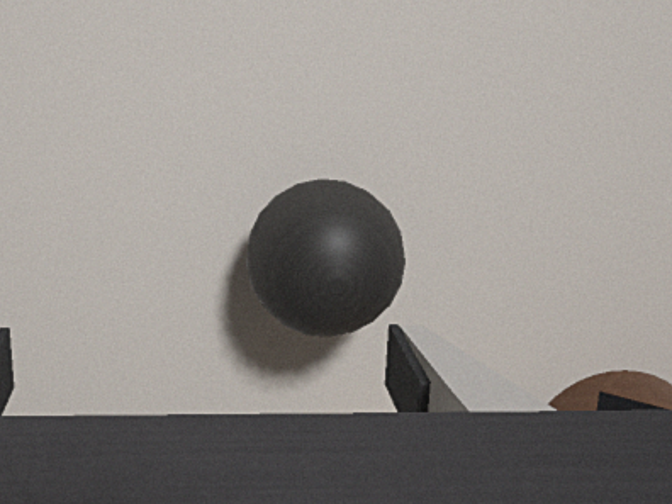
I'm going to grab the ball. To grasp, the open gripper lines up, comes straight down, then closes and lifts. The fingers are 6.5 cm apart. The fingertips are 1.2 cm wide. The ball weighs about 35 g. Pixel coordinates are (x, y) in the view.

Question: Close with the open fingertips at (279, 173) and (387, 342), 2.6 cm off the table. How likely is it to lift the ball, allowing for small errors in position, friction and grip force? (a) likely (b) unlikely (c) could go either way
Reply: a
